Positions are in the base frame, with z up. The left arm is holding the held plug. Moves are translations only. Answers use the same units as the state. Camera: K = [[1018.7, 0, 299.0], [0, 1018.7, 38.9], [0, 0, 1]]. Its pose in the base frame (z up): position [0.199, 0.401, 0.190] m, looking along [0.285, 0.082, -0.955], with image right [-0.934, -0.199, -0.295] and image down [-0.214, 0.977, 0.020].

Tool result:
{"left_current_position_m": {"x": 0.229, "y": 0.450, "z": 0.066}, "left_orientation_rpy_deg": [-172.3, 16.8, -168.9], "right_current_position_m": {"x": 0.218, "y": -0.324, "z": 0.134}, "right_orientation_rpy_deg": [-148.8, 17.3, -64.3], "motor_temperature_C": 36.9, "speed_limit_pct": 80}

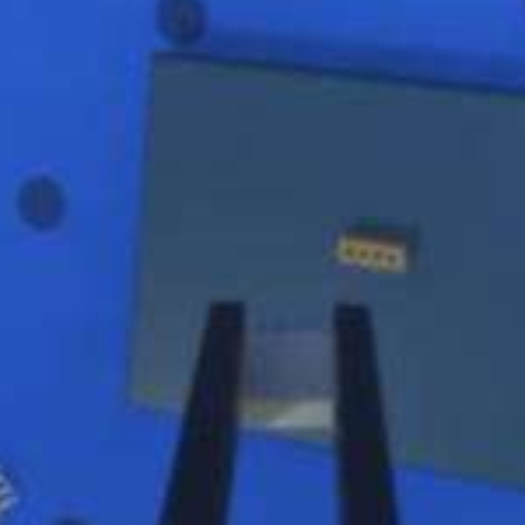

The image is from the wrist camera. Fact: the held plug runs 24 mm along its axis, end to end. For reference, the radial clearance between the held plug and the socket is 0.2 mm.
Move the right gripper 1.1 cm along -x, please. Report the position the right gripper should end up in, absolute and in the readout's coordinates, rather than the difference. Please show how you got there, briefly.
Now at {"x": 0.218, "y": -0.324, "z": 0.134}
Move by {"x": -0.011, "y": 0.000, "z": 0.000}
x: 0.218 - 0.011 = 0.207
y: -0.324 + 0.000 = -0.324
z: 0.134 + 0.000 = 0.134
=> {"x": 0.207, "y": -0.324, "z": 0.134}
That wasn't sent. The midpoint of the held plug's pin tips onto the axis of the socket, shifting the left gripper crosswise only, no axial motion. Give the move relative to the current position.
{"x": -0.001, "y": 0.000, "z": 0.000}
